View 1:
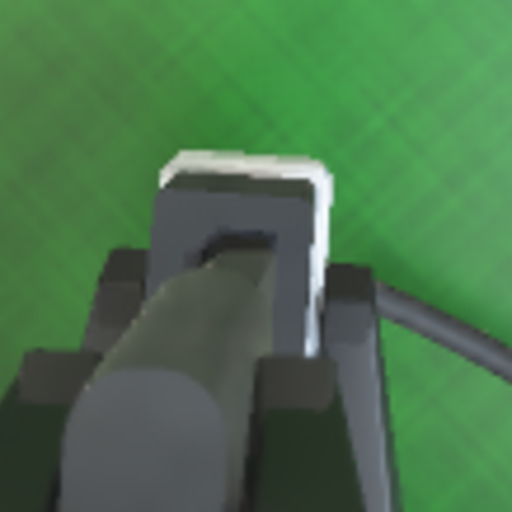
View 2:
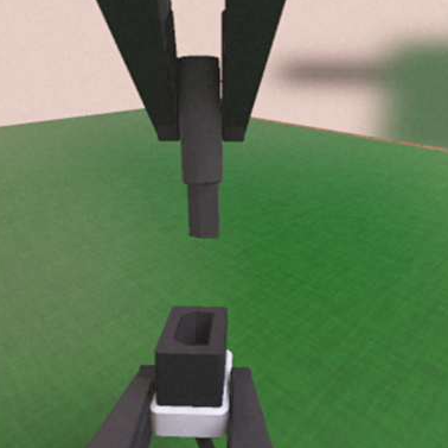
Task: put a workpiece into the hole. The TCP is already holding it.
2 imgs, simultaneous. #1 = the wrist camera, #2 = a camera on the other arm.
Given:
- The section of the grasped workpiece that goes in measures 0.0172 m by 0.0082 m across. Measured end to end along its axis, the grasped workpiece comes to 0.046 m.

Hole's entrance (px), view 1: x=223, y=319
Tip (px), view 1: x=228, y=347
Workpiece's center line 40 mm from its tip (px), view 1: x=156, y=496
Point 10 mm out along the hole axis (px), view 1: x=214, y=341
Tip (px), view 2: x=205, y=230
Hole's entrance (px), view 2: x=194, y=327
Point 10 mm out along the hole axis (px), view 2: x=194, y=295
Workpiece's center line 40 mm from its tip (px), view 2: x=200, y=85
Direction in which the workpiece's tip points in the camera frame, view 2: [0.02, 0.98, 0.20]
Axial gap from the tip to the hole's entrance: 28.2 mm
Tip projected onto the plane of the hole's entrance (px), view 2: x=206, y=320
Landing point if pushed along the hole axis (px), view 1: x=252, y=285

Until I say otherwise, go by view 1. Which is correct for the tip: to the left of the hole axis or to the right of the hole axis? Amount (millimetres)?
Right, 3.2 mm

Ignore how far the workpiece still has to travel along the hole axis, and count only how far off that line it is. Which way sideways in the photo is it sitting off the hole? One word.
right

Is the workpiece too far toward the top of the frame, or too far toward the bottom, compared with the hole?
Too far toward the top

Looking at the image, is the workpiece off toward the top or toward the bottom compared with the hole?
It's off toward the top of the image.

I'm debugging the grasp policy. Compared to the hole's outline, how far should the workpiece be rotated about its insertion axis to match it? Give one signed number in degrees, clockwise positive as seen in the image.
2.7°

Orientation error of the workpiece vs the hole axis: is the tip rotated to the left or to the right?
Right

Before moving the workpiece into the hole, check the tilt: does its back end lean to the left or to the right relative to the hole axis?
Left
